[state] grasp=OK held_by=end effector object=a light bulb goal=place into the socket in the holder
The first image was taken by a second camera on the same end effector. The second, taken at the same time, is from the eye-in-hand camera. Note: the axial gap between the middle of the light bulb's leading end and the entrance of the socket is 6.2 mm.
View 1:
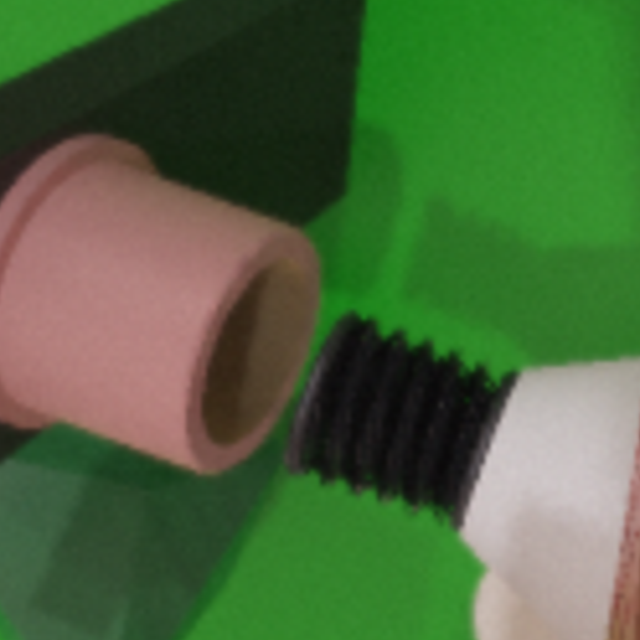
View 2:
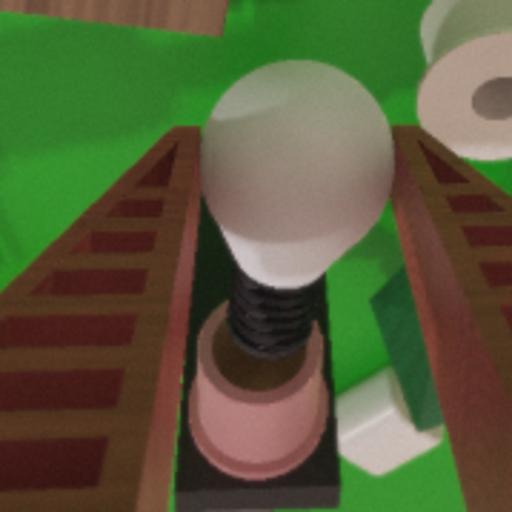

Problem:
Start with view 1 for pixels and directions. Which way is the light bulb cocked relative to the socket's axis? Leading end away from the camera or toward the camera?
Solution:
Toward
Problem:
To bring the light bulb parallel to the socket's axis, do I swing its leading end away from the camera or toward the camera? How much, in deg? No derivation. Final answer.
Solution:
Away, 11 degrees
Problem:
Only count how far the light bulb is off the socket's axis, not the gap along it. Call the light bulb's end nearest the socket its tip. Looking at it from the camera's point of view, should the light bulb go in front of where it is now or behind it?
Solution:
front
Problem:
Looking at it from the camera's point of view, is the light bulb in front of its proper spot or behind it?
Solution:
behind
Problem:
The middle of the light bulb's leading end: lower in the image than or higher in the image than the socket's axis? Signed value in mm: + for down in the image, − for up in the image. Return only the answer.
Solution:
+1.3
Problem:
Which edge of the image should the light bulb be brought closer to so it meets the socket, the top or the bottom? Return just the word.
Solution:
top
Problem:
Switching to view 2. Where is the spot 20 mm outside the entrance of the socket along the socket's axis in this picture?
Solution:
(261, 276)
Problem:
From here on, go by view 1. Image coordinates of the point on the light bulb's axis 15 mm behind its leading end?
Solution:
(472, 446)
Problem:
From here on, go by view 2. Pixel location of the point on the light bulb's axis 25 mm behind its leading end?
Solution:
(287, 217)
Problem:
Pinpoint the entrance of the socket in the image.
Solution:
(260, 344)
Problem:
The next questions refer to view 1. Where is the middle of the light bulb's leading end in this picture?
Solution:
(317, 390)
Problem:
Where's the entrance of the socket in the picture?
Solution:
(257, 353)
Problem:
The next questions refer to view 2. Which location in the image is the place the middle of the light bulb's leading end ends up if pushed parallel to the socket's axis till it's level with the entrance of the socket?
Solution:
(268, 344)
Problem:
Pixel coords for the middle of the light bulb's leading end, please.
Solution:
(268, 324)
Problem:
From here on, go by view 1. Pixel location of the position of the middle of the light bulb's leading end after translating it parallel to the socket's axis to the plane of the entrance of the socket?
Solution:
(256, 367)
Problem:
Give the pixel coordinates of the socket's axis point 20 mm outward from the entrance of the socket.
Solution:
(457, 428)
